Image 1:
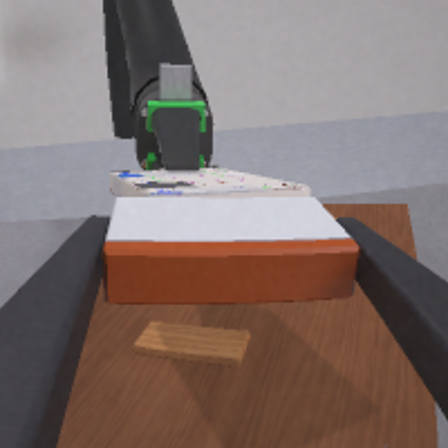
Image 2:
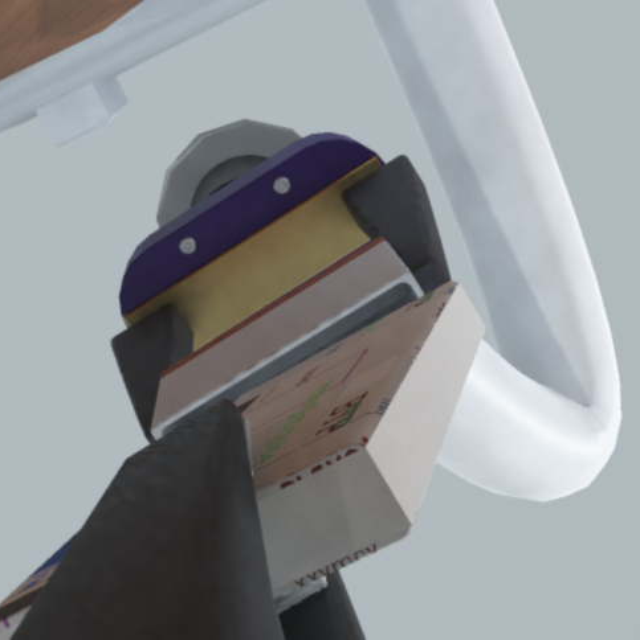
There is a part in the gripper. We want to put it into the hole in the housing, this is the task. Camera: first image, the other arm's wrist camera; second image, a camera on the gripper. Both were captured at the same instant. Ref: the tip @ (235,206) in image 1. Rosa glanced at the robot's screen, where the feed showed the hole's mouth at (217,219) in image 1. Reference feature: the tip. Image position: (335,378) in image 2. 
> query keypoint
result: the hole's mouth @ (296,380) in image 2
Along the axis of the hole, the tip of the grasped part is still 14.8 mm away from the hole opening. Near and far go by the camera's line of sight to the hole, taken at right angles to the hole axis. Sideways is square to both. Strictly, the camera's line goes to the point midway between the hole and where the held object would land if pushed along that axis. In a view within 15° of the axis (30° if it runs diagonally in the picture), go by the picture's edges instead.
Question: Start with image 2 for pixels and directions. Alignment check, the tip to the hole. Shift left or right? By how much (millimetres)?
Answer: left, 7.1 mm
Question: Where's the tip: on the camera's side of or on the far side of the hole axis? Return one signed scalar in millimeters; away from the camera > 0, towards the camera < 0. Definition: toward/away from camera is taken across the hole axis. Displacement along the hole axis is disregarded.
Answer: -3.3
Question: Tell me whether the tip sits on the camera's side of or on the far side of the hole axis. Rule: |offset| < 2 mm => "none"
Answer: camera's side
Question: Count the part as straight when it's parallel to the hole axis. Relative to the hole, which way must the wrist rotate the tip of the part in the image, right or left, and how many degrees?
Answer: Left, 17 degrees
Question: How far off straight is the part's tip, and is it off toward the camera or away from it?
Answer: 6°, away from the camera
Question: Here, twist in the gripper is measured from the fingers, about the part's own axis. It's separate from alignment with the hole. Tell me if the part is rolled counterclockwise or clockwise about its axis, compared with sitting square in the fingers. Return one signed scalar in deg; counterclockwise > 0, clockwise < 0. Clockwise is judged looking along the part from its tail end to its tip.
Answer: 1
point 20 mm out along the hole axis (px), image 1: (210,198)
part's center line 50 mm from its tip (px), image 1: (189,189)
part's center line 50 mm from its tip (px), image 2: (258,475)
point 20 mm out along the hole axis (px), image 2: (303,414)
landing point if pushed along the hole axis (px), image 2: (327,355)
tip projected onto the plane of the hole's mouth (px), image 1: (243,222)
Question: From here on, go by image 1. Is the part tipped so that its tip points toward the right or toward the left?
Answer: Its tip points toward the right.
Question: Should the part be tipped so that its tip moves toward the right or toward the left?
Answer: Its tip should move toward the left.
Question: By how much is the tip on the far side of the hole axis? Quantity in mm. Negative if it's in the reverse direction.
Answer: 3.8
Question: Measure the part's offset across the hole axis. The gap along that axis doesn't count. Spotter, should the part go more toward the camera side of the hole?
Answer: Yes
